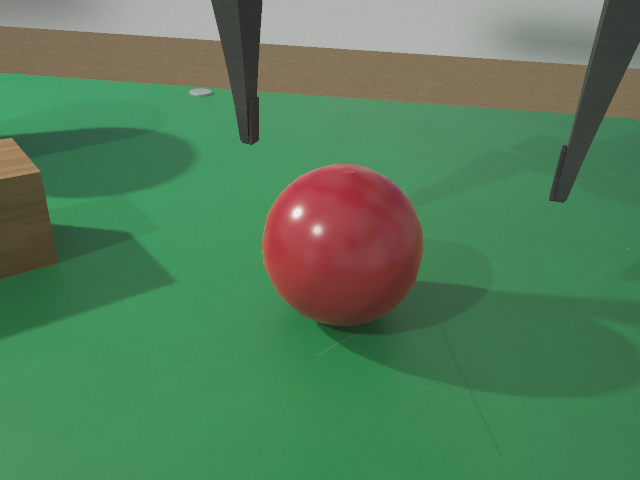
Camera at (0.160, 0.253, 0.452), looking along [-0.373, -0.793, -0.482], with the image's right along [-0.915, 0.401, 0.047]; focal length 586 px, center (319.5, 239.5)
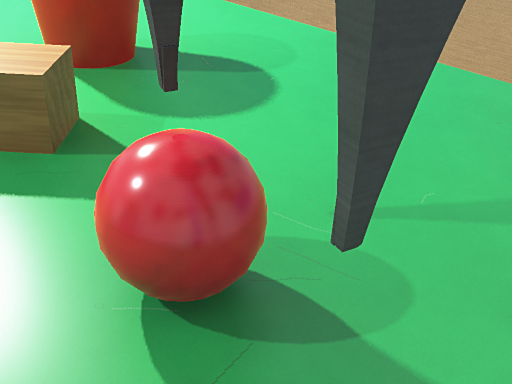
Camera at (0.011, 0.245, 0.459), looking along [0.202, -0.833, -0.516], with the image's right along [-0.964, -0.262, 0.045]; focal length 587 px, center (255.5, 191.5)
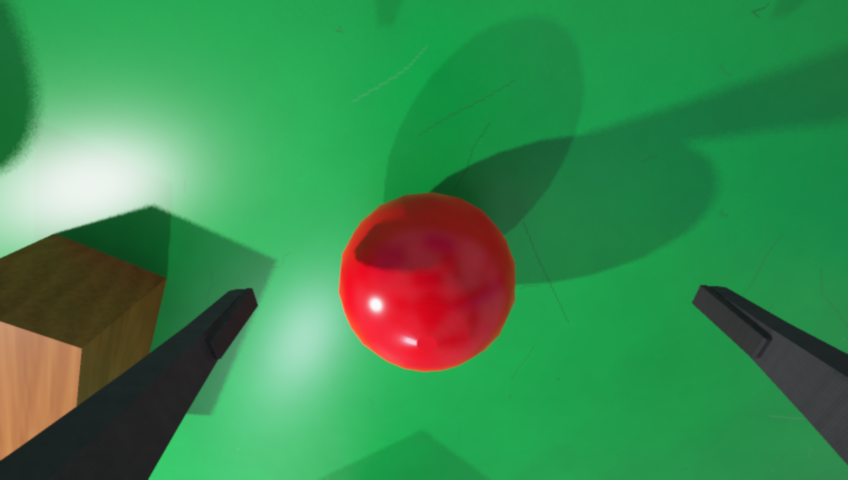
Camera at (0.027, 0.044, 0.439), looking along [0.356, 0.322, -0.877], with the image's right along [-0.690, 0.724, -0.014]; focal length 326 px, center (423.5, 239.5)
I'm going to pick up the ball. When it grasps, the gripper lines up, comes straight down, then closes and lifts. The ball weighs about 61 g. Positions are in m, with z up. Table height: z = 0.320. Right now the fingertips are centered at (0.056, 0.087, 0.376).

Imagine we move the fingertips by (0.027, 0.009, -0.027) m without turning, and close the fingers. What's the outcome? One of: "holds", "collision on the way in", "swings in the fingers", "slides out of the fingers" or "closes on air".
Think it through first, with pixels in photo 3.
Open fingertips: (275, 306) and (575, 304)
Their height above the table: 0.028 m
Way in: clear.
The fingers overlap it by 0.028 m from their tips.
Width at the pads: 0.054 m
Once gripped, the pads press on it about 20° from head-on.
Weight: about 61 g
Center of mass: (427, 278), 0.012 m horizontally from the middle of where it's gripped
The pads can hold that.
Answer: holds

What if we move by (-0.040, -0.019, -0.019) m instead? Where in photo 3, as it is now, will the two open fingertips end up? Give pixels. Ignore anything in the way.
(305, 105) and (766, 96)

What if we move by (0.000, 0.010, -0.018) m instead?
(314, 277) and (667, 275)
